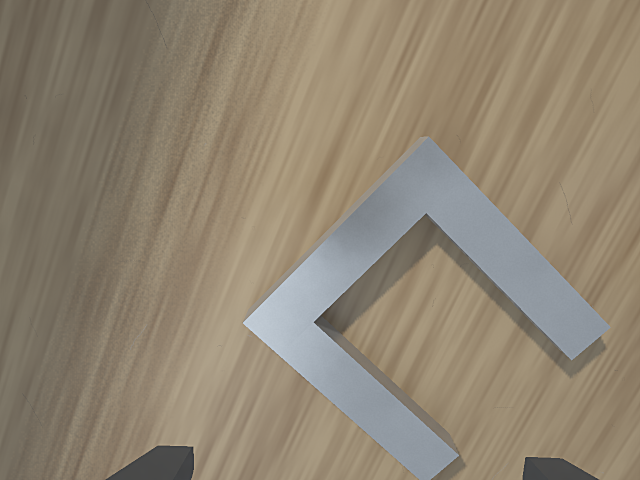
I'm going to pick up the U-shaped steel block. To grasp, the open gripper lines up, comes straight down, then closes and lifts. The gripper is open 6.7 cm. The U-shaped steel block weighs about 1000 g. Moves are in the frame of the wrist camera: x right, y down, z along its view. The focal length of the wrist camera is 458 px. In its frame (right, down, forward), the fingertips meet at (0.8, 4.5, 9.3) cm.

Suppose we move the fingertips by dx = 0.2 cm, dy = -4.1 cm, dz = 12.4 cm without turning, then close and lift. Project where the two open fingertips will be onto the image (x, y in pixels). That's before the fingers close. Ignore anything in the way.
(271, 246) and (412, 251)

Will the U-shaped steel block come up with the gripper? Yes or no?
No

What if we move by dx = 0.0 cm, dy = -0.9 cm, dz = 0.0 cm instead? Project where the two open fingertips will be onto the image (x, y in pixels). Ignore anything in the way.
(193, 410) and (523, 421)

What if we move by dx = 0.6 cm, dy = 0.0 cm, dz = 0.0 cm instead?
(224, 457) and (554, 467)

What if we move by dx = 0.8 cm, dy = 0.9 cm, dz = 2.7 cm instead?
(251, 440) and (506, 448)

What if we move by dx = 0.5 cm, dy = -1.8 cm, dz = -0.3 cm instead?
(217, 375) and (559, 386)

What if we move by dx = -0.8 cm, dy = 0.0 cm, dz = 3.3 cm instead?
(198, 400) and (442, 407)
